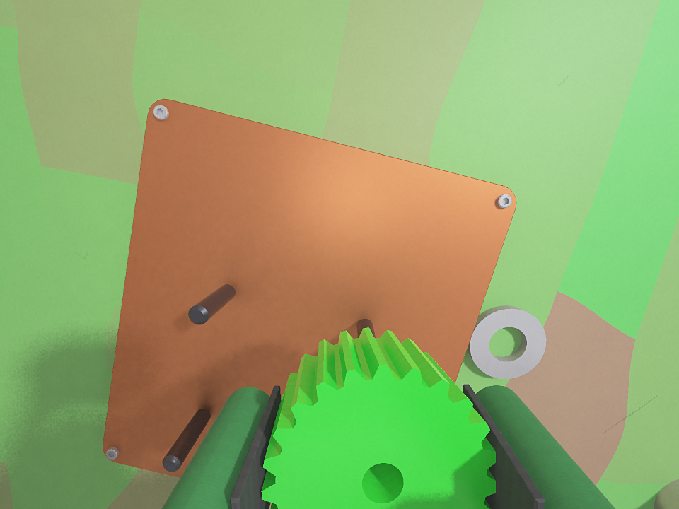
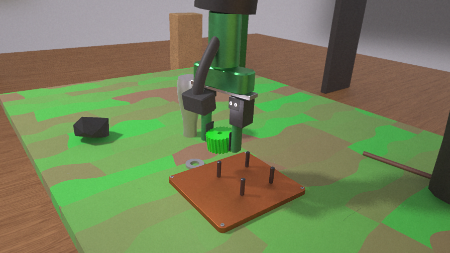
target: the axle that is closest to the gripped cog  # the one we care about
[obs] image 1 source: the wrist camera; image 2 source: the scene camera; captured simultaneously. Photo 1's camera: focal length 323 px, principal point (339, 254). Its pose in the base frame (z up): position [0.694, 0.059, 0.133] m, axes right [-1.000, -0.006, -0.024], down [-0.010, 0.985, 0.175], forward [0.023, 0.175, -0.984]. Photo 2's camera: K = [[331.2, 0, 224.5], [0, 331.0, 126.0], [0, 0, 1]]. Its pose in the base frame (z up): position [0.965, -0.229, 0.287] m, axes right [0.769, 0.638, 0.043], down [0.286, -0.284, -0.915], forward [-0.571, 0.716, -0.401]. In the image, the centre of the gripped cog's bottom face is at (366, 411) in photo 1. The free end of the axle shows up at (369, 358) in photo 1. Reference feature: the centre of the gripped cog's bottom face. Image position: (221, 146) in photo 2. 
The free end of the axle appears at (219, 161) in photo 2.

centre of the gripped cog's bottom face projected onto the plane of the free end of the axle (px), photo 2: (220, 161)
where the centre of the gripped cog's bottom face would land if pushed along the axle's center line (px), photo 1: (361, 361)

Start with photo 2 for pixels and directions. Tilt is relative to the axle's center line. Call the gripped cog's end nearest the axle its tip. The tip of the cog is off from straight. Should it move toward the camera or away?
toward

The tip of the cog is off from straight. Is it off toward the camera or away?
away
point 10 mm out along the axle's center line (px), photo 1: (371, 375)

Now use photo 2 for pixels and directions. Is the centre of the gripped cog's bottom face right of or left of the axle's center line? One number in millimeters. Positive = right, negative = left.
3
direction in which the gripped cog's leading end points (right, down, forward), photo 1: [-0.04, -0.05, 1.00]

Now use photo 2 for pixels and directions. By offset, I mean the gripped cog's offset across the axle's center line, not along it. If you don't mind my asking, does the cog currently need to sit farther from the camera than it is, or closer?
farther

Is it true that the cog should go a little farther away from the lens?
Yes
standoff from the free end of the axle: 25 mm
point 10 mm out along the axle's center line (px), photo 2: (219, 155)
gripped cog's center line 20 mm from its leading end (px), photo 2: (220, 135)
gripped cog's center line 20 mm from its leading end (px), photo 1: (379, 469)

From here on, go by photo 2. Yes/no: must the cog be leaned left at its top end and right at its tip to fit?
no

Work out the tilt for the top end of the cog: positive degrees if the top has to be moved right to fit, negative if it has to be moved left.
+8°
